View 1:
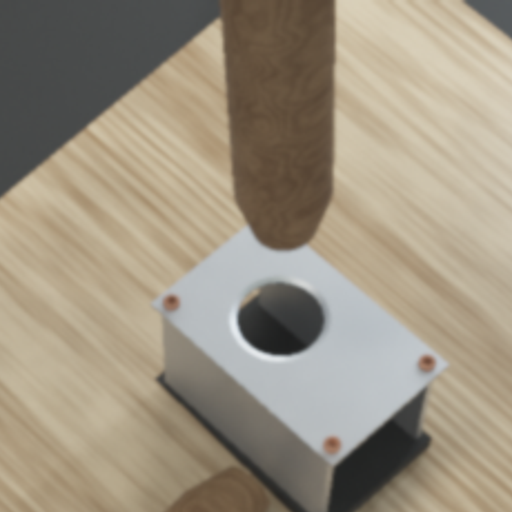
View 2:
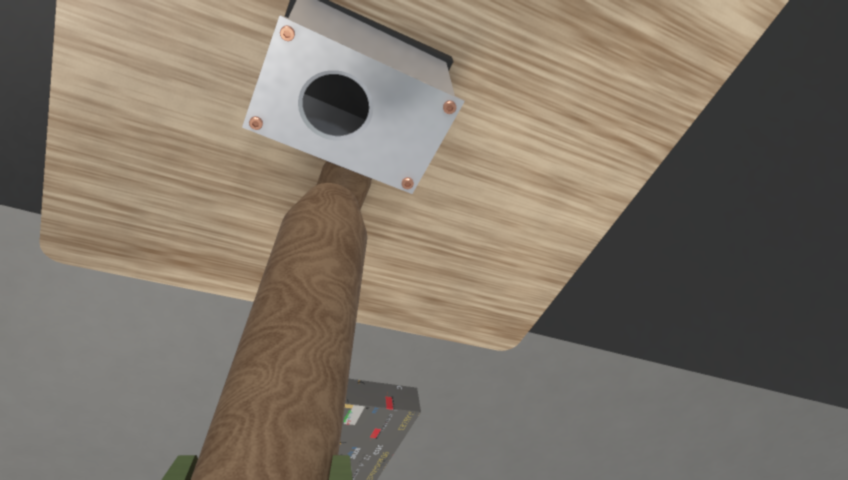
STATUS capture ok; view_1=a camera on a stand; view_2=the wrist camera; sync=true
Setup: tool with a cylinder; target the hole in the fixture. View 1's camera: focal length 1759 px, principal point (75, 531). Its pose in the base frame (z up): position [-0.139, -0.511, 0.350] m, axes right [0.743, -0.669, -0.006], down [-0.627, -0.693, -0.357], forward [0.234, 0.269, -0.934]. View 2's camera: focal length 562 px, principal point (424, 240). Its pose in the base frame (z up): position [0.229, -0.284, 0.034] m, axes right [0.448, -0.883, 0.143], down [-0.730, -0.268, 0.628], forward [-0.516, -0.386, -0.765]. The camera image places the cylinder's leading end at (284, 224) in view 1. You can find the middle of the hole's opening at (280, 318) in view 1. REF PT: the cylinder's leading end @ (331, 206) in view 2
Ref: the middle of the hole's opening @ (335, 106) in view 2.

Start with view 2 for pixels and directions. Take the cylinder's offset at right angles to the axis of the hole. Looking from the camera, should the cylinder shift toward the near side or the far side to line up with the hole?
Near side
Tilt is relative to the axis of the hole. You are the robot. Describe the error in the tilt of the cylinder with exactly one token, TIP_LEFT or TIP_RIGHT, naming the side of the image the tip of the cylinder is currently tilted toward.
TIP_RIGHT
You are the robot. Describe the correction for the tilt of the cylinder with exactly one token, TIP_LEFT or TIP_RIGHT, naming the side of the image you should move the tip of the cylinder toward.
TIP_LEFT
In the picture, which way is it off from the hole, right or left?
right
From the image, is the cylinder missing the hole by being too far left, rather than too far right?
No
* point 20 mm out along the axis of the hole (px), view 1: (282, 288)
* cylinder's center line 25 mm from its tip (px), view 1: (283, 176)
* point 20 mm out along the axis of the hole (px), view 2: (333, 124)
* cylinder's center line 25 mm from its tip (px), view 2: (321, 245)
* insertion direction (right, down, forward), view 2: [-0.06, -0.60, 0.80]
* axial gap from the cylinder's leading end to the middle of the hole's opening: 73.4 mm
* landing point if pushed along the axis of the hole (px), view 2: (341, 125)
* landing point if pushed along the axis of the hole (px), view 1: (276, 341)
